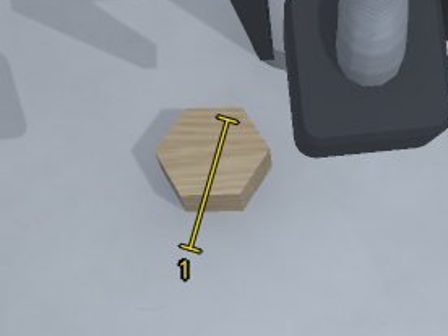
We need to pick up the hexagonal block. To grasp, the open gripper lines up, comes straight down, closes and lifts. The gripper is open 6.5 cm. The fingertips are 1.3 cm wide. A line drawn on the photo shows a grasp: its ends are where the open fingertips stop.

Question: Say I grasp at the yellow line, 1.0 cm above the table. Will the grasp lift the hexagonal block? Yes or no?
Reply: No
